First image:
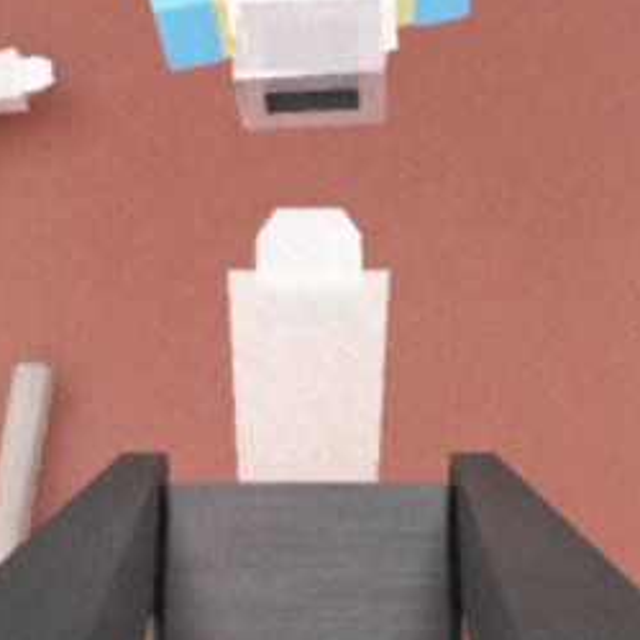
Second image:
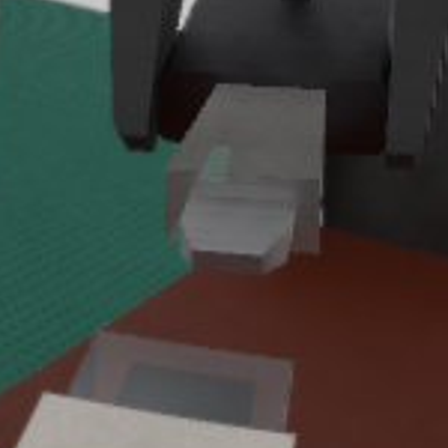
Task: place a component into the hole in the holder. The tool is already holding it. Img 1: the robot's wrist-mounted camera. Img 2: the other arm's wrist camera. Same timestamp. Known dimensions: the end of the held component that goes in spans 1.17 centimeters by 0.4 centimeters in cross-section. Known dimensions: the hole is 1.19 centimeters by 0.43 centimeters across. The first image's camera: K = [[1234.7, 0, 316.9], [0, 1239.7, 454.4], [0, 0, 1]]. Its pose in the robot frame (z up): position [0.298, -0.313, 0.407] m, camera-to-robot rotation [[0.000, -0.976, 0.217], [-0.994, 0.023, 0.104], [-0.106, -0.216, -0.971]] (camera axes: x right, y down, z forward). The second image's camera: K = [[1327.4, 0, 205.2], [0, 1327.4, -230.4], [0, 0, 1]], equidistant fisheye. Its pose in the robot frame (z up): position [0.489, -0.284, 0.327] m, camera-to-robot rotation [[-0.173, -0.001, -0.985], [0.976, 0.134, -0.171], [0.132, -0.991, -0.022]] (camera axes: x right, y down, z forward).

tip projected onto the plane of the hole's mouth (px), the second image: (194, 361)
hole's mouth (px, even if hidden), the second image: (191, 389)
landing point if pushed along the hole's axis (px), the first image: (309, 84)
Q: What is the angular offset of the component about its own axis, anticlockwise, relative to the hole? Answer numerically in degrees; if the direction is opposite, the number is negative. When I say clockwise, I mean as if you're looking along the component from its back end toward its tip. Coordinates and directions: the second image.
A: -4
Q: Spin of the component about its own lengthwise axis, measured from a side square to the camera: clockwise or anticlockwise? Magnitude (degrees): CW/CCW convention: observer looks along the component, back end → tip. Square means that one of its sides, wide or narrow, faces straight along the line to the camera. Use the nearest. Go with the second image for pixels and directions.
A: 14° clockwise
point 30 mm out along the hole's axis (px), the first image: (311, 313)
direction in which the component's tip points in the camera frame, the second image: [-0.17, 0.21, -0.96]
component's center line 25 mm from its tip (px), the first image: (308, 407)
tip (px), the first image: (309, 216)
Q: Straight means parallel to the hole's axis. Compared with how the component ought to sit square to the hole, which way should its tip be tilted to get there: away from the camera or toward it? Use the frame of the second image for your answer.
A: Toward it
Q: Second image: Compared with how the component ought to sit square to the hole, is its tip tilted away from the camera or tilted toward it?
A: Away from the camera
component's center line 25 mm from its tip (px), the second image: (259, 153)
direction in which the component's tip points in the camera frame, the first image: [0.00, -0.91, 0.42]
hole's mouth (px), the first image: (312, 101)
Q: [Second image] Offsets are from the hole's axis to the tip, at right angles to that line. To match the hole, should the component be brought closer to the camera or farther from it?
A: Farther
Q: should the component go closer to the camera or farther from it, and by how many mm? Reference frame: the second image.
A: farther from the camera, 3.3 mm
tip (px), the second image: (227, 262)
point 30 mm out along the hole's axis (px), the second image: (240, 238)
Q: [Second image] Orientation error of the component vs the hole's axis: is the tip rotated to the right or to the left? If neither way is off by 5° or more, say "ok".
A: ok
